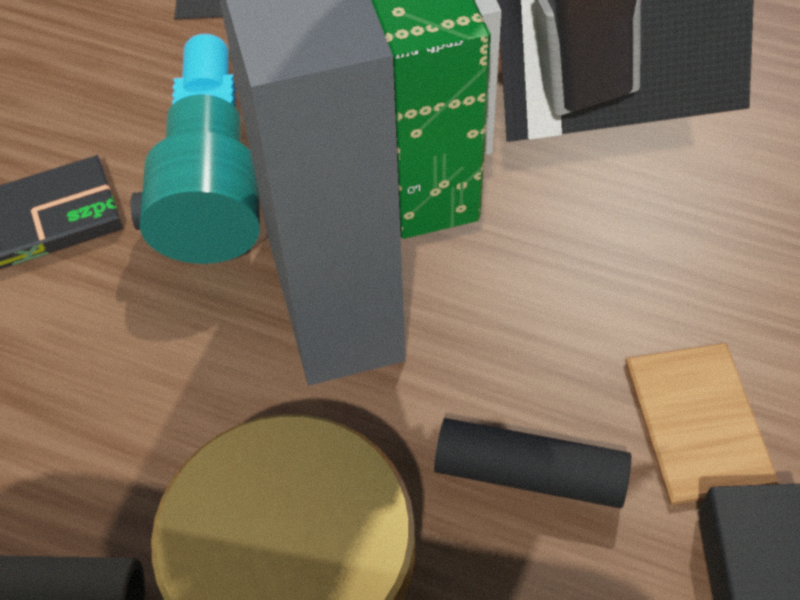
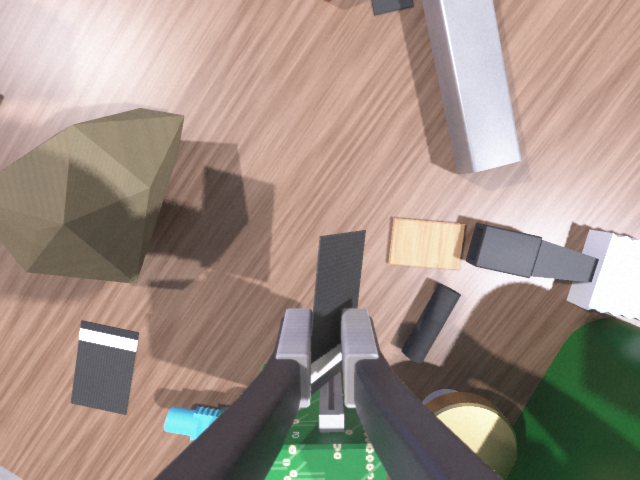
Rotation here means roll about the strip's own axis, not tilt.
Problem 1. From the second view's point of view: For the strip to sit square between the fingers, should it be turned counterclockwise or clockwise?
Counterclockwise

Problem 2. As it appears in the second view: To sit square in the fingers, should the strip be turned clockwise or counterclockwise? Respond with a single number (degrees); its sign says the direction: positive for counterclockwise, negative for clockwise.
29.7

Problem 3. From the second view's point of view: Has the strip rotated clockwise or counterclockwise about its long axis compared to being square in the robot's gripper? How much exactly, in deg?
29.7° clockwise
